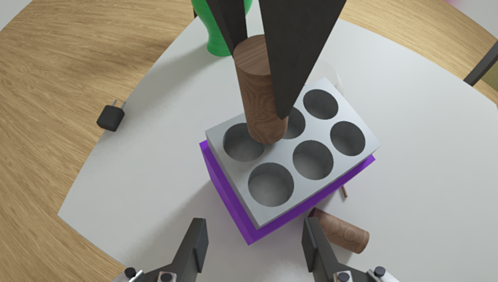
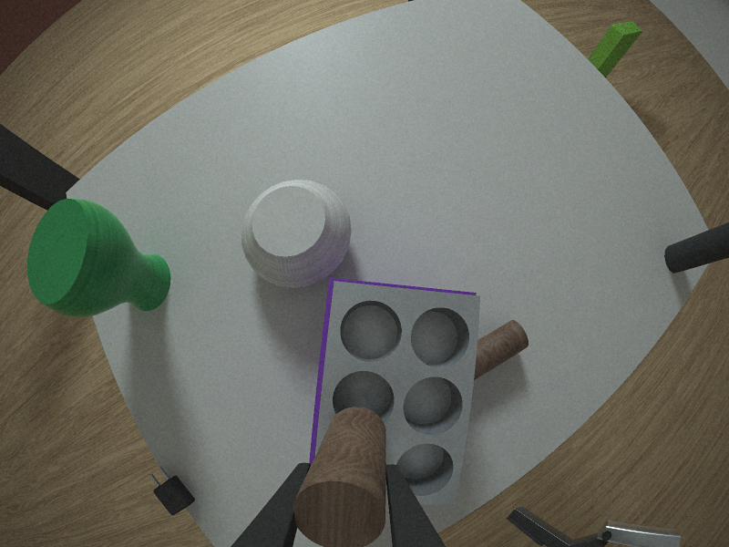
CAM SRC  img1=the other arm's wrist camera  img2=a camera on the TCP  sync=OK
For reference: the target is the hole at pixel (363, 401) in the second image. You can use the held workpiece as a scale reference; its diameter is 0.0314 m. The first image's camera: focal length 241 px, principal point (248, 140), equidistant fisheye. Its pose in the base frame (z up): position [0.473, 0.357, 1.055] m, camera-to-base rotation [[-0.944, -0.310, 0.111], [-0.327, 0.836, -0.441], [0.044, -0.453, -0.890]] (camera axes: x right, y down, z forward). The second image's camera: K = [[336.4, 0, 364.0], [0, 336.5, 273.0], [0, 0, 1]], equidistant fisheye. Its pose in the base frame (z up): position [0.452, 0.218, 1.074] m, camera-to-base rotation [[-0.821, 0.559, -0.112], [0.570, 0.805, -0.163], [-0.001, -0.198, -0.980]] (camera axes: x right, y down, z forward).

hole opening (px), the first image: (285, 121)
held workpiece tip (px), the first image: (267, 126)
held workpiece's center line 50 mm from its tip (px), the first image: (265, 86)
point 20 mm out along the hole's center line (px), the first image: (290, 107)
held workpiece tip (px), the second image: (357, 433)
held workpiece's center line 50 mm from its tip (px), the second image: (347, 477)
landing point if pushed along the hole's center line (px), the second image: (357, 431)
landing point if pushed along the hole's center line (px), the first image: (266, 128)

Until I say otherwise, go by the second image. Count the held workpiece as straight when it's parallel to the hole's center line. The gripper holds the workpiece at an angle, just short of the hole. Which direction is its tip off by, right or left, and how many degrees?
Right, 3 degrees

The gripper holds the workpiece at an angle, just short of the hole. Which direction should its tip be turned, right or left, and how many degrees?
Left, 3 degrees

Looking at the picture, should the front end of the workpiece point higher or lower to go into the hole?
lower

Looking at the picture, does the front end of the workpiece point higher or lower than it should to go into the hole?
higher

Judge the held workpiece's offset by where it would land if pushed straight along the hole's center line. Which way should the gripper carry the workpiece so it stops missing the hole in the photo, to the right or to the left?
It should carry it to the right.

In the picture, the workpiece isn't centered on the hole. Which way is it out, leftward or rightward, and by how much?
Leftward, 3.3 mm

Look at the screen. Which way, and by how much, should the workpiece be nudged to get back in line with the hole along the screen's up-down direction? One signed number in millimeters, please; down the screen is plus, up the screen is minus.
-17.7 mm

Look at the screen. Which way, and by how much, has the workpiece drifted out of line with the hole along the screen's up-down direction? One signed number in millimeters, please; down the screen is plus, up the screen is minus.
+17.7 mm

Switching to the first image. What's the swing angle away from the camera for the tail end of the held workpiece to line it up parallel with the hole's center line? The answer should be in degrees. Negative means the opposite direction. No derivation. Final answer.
4

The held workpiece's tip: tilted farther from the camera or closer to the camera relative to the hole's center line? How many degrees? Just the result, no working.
farther, 4°
